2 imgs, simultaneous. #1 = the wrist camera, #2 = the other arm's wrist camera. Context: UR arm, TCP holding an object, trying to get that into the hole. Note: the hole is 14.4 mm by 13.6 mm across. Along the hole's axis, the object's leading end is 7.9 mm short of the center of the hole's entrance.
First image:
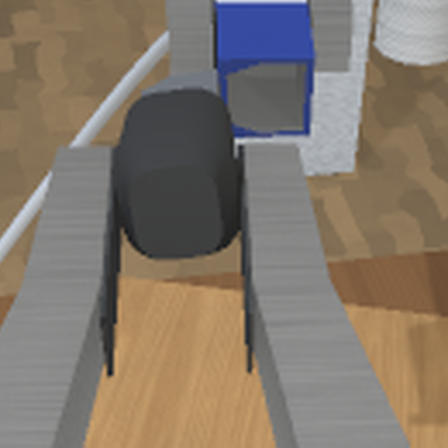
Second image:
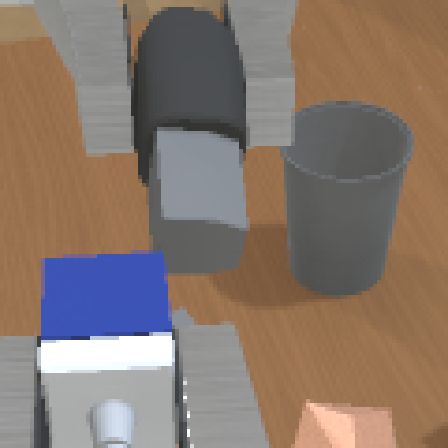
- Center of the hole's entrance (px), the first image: [265, 99]
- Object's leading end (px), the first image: [185, 113]
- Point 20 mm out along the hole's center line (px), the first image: [271, 172]
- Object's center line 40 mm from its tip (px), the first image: [176, 206]
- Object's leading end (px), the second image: [200, 248]
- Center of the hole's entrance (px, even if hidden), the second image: [108, 302]
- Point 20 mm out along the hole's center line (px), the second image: [105, 224]
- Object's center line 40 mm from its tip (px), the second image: [183, 50]
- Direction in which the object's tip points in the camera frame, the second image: [0.08, 0.88, -0.47]
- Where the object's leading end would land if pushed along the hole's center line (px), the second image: [205, 280]
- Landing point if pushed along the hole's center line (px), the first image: [185, 86]
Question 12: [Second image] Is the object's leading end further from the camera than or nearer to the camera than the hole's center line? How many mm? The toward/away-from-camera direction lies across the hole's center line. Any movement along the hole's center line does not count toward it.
Nearer, 2.5 mm
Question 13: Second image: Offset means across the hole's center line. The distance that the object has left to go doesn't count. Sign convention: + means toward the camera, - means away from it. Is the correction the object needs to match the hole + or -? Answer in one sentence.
The correction is -.
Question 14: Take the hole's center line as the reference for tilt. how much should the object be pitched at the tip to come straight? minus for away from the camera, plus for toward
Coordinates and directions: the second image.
+18.8°
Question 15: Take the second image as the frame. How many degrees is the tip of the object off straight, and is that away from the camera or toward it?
18.8°, away from the camera
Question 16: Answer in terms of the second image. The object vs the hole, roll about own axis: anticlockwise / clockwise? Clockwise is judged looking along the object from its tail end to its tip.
Anticlockwise
